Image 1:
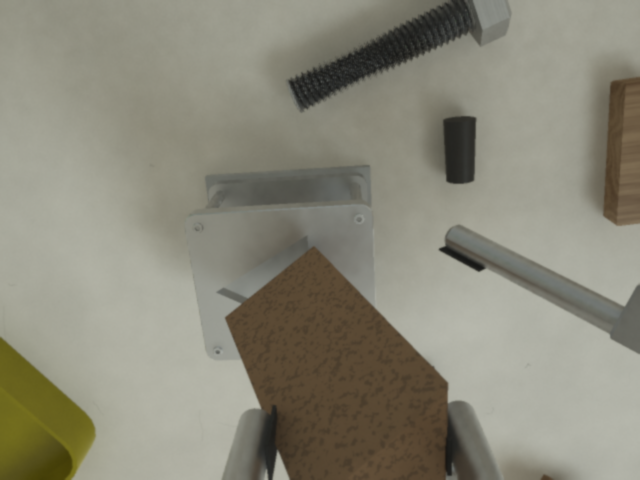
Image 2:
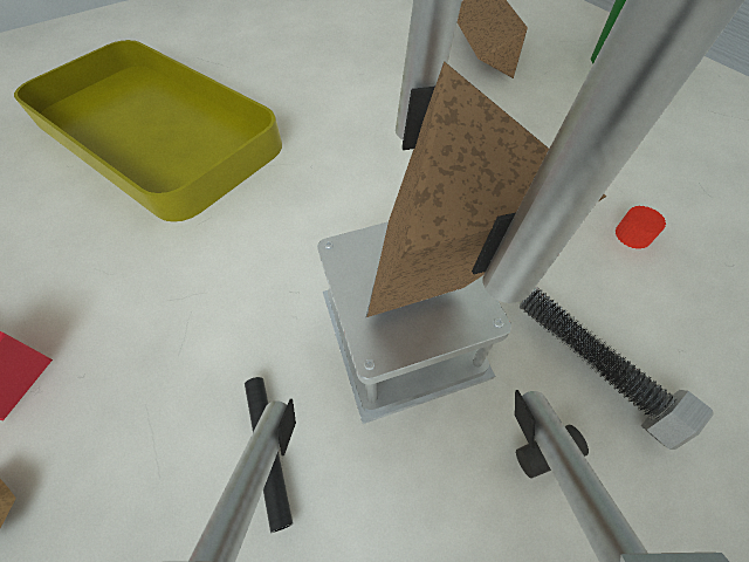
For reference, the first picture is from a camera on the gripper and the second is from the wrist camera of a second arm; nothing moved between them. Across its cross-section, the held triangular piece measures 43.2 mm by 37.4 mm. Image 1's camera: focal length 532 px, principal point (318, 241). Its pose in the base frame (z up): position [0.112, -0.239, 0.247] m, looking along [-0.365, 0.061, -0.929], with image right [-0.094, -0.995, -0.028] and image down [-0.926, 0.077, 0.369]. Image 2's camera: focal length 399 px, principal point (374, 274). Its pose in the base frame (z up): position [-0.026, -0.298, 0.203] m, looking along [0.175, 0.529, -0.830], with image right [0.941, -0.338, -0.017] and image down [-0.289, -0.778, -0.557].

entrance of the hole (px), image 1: (279, 289)
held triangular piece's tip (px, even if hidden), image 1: (286, 301)
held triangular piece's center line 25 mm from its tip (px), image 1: (307, 332)
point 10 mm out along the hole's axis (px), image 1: (276, 300)
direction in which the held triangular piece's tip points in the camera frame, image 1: [-0.34, -0.33, 0.88]
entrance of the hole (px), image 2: (405, 278)
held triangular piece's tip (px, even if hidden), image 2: (406, 275)
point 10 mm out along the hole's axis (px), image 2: (406, 265)
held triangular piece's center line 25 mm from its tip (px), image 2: (417, 259)
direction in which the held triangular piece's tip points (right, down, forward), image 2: [-0.09, 0.23, 0.97]
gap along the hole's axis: 8.6 mm
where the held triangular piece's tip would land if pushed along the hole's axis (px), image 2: (405, 285)
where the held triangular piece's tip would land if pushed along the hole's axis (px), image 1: (288, 291)

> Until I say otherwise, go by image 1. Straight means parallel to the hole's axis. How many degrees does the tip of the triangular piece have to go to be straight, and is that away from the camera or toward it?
5.4°, toward the camera

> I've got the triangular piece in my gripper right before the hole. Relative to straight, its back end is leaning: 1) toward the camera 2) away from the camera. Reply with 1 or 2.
1

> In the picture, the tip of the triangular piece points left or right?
left

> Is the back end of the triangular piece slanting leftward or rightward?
It slants rightward.

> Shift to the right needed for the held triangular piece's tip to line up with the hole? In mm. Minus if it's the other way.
-3.9

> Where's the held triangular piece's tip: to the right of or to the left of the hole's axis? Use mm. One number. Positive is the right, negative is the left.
3.9

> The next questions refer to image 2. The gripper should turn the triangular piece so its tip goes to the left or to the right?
So the tip goes to the right.

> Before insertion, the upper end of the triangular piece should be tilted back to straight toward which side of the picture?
Left
